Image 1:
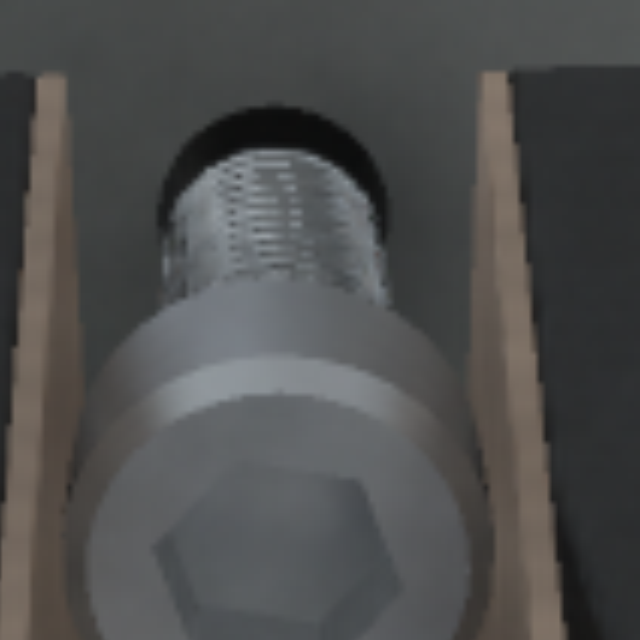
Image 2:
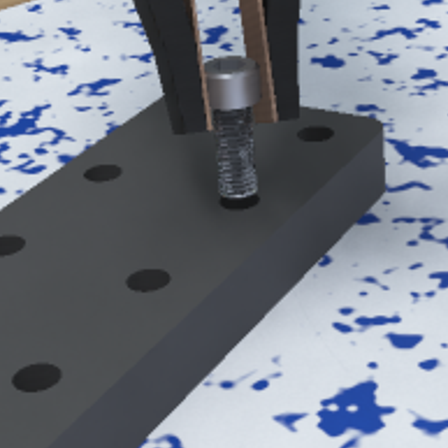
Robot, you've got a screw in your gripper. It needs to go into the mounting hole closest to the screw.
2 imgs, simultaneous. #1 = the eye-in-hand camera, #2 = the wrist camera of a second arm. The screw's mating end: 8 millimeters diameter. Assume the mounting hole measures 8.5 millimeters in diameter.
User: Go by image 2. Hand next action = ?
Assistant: Tilt the screw's back end 3° towards the camera, pivoting on its tip. Move the screw 0.6 mm towards the camera. Then slide it straight in.
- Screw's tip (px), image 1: x=274, y=247
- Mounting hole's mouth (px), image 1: x=273, y=216
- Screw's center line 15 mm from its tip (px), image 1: x=276, y=401
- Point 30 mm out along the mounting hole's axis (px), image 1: x=293, y=513
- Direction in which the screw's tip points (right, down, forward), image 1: [0.01, -0.27, 0.96]
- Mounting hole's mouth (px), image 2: x=239, y=200
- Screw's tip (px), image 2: x=238, y=191
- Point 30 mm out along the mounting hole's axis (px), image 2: x=228, y=67
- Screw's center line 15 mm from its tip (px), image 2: x=233, y=124
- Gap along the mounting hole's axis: 1.9 mm
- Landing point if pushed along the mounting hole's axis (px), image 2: x=238, y=199
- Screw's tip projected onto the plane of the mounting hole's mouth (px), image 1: x=273, y=232
